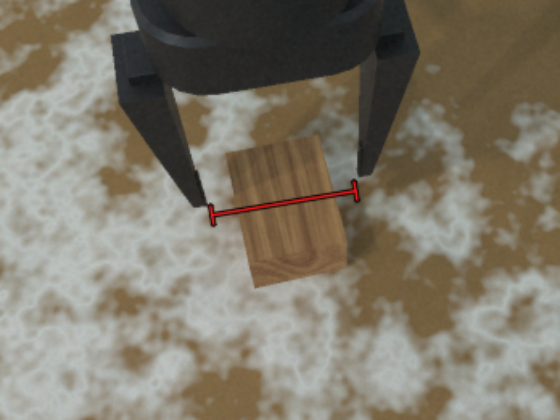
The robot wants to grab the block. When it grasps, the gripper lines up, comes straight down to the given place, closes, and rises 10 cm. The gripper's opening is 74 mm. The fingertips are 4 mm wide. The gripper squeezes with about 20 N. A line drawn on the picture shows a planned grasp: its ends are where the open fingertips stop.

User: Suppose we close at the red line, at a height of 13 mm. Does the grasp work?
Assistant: Yes.
